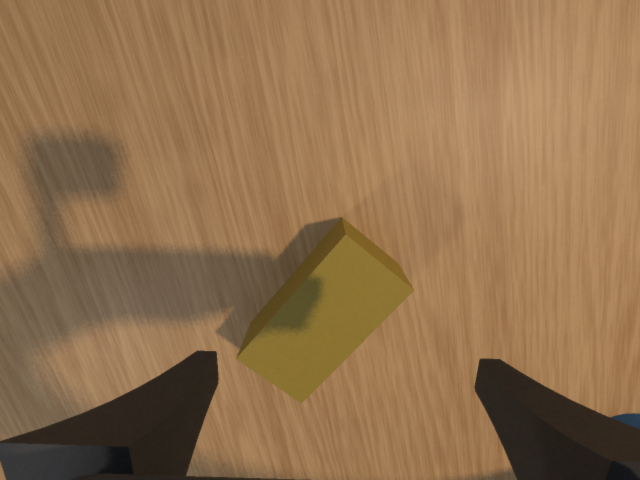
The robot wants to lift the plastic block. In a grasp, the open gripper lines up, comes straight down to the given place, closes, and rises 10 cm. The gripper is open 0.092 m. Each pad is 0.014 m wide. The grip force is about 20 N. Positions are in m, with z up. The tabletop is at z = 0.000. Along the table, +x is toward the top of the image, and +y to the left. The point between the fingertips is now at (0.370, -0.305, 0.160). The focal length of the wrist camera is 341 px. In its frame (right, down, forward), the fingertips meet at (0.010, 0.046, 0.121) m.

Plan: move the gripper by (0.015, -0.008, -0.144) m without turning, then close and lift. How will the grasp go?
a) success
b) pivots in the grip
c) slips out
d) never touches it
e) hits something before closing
c

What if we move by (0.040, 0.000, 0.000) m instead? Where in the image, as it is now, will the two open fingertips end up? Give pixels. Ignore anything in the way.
(207, 259) and (493, 267)
